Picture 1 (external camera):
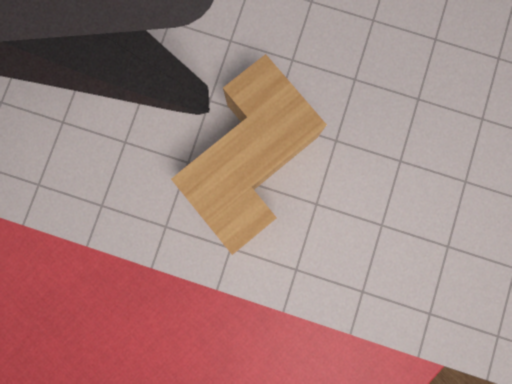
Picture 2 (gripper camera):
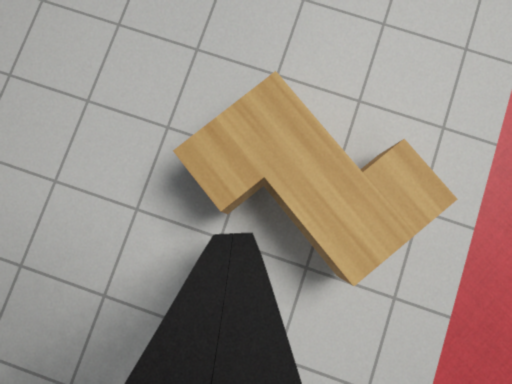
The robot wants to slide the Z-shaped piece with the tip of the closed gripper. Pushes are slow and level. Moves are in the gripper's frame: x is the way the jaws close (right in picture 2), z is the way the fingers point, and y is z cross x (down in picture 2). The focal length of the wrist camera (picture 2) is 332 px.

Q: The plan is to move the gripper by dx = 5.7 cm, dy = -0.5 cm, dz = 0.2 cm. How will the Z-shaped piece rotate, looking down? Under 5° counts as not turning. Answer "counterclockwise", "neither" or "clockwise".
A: counterclockwise

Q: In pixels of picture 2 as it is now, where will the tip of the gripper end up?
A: (384, 219)

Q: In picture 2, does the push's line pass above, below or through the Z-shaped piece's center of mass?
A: Below it
